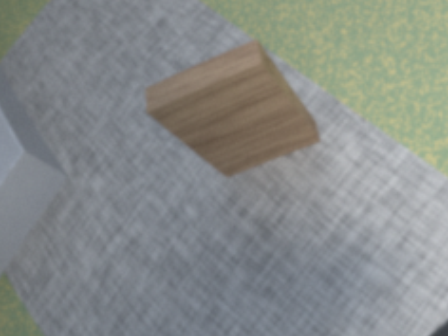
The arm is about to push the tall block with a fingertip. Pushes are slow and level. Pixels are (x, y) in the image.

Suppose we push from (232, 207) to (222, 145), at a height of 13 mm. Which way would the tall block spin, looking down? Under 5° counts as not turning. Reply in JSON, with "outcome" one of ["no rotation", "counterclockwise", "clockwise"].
{"outcome": "clockwise"}
